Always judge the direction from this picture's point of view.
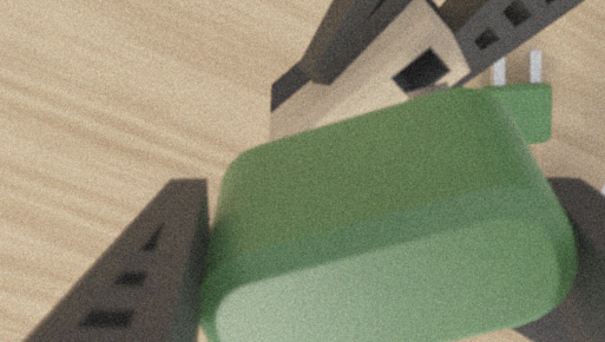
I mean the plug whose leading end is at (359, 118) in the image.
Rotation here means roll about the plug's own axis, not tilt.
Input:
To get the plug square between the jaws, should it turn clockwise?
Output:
Yes
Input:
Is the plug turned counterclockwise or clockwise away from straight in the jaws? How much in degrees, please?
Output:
Counterclockwise, 18°
